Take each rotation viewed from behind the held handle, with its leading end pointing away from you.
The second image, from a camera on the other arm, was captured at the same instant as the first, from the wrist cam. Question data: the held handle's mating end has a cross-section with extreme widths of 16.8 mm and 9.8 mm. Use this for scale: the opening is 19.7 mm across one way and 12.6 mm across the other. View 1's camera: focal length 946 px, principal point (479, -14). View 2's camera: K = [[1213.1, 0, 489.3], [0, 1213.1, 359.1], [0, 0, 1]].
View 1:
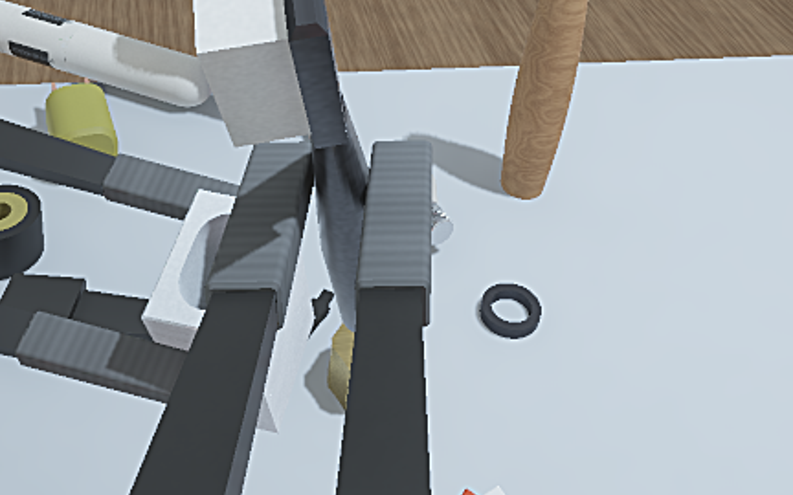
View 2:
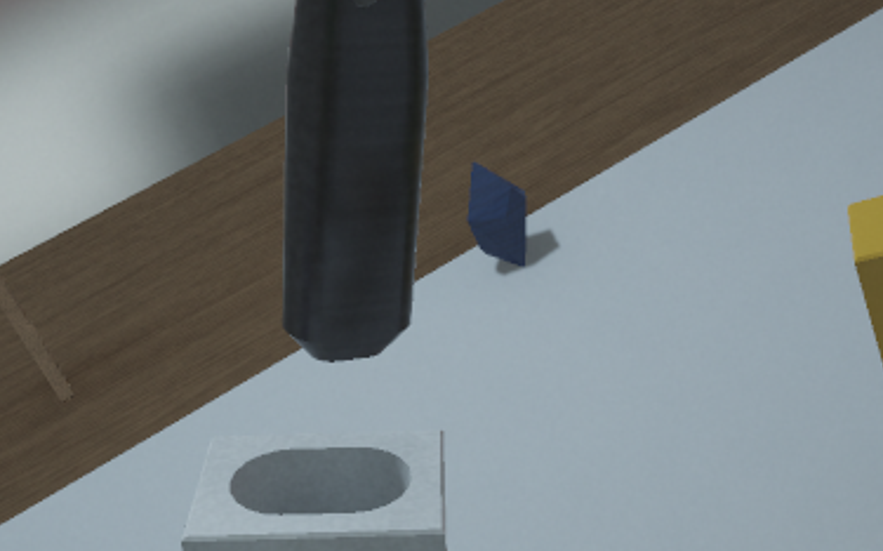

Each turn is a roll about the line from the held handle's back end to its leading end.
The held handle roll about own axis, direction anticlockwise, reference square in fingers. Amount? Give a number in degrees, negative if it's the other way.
+11
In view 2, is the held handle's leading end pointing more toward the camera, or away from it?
away
